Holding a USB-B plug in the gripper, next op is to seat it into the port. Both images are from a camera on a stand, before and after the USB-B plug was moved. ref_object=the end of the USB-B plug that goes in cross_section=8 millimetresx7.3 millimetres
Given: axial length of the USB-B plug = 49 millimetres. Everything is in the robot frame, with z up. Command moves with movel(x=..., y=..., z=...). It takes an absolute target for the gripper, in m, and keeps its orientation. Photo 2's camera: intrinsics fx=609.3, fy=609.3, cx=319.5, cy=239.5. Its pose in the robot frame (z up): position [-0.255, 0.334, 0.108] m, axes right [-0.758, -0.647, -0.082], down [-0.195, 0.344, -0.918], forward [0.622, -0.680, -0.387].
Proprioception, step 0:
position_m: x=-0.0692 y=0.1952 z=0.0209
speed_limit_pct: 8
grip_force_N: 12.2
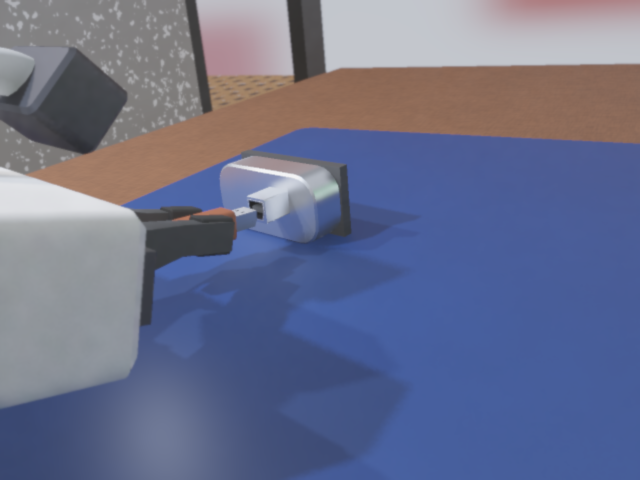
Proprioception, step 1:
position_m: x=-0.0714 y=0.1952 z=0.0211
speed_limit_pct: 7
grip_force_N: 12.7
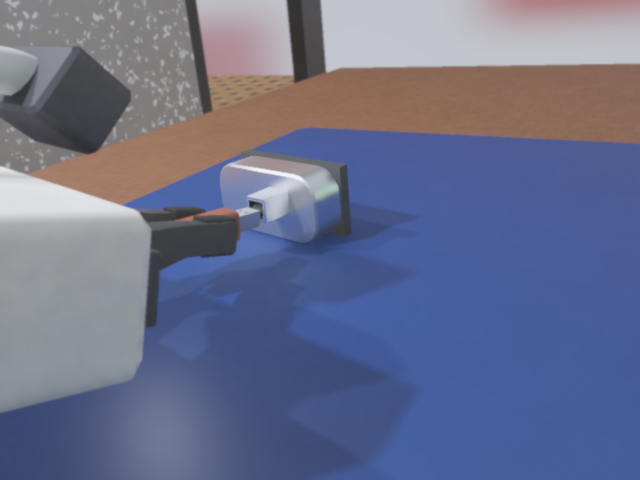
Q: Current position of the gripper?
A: x=-0.0714 y=0.1952 z=0.0211
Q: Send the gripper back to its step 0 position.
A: movel(x=-0.0692, y=0.1952, z=0.0209)
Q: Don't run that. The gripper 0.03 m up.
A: movel(x=-0.0714, y=0.1952, z=0.0511)
